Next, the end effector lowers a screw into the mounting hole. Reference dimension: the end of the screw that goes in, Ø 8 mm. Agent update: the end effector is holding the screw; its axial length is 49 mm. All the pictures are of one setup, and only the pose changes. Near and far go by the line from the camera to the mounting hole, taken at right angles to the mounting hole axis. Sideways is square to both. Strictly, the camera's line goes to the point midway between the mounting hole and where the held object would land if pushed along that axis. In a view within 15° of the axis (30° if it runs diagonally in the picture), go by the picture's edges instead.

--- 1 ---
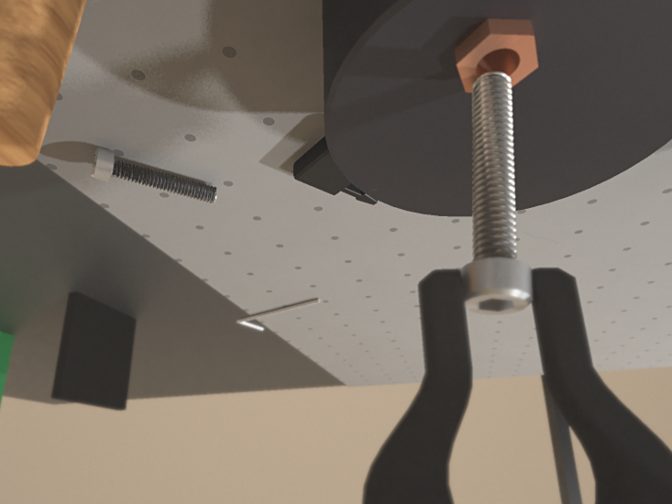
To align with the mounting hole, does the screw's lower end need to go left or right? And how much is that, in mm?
right, 1.7 mm
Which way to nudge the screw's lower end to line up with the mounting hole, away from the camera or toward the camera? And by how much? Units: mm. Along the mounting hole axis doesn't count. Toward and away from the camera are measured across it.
toward, 4.1 mm
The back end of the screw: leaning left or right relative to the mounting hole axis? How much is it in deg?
left, 6°
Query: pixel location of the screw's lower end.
(491, 84)

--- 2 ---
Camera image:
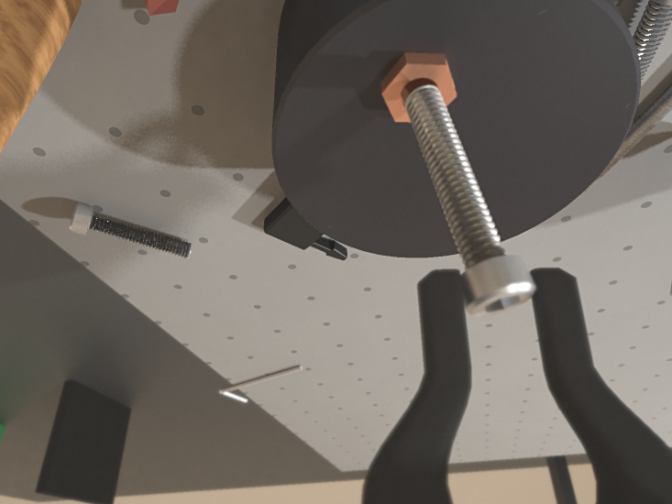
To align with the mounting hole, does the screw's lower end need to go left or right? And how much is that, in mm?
left, 0.4 mm
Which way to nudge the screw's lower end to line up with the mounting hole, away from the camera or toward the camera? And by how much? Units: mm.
away, 1.9 mm
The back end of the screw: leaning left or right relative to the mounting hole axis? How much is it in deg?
right, 9°
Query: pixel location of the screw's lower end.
(422, 98)

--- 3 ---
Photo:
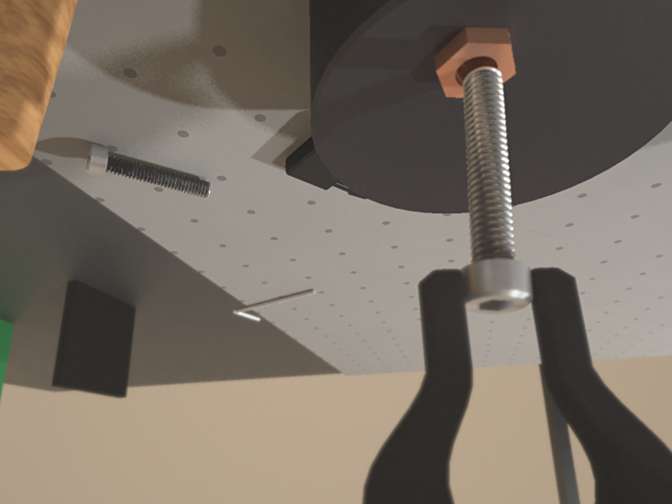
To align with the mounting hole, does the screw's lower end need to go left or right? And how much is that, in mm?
left, 1.0 mm
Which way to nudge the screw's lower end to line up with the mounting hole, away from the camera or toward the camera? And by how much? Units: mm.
toward, 1.0 mm
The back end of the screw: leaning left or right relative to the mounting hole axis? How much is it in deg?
left, 3°
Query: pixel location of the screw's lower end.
(482, 80)

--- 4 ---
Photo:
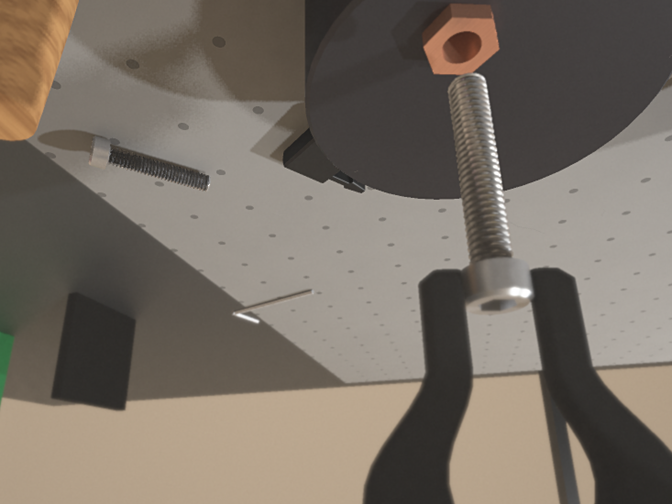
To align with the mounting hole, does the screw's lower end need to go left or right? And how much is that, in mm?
0.0 mm
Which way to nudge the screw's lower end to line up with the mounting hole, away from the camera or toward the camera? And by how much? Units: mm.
0.0 mm
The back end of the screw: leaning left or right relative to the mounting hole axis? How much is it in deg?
0°
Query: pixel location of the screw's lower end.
(466, 85)

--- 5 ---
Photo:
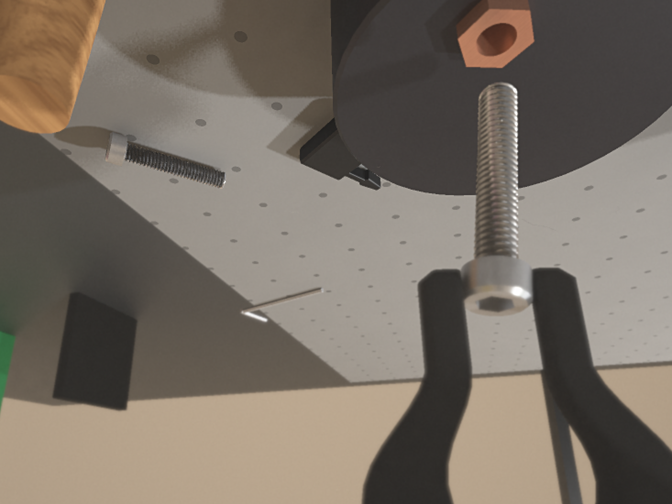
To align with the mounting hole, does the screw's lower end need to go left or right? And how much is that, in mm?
right, 1.5 mm
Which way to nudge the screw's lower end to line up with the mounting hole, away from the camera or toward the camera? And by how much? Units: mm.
toward, 3.1 mm
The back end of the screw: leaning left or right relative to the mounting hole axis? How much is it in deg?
left, 7°
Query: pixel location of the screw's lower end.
(497, 95)

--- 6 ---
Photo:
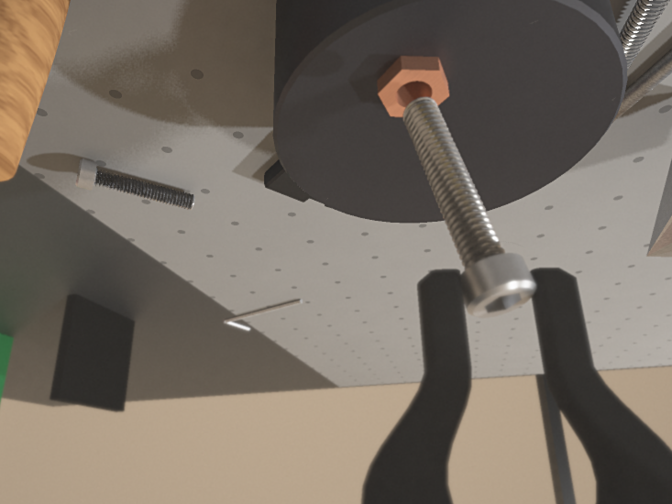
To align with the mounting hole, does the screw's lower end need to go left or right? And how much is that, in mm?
left, 0.9 mm
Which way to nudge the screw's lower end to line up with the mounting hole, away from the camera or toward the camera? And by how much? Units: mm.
away, 3.5 mm
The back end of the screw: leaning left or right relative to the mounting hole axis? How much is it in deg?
right, 13°
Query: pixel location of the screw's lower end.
(419, 110)

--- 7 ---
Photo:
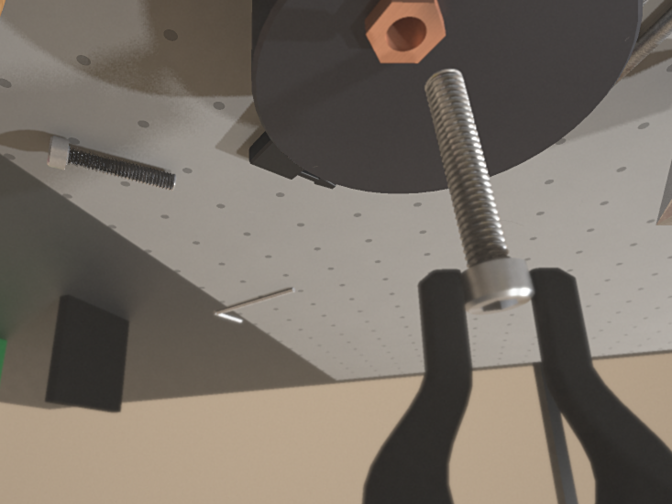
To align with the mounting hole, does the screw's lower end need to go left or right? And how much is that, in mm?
left, 6.2 mm
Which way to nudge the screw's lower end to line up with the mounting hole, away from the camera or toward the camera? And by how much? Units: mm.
toward, 4.9 mm
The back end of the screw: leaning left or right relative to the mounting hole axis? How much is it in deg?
right, 5°
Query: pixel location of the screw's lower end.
(443, 81)

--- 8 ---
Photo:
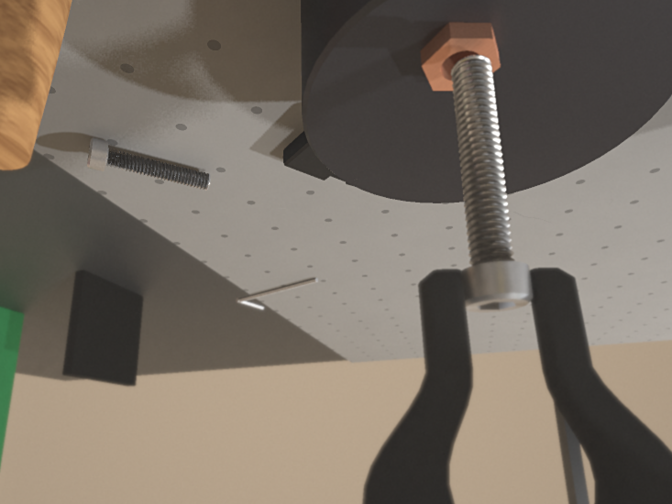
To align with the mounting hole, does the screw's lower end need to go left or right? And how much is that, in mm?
left, 1.9 mm
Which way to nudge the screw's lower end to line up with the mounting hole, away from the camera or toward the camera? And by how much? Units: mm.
away, 3.6 mm
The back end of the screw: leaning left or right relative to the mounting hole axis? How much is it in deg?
left, 1°
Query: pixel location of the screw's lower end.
(470, 67)
